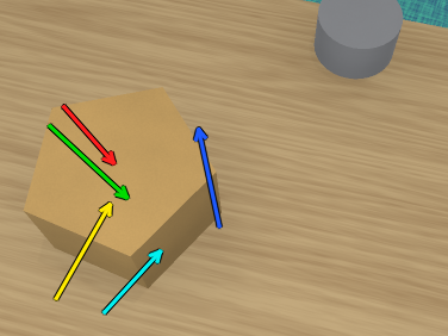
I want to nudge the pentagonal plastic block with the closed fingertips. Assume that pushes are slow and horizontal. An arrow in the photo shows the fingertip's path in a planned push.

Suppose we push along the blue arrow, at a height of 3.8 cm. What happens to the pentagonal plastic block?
It slides, and turns counterclockwise by about 35° (seen from above).
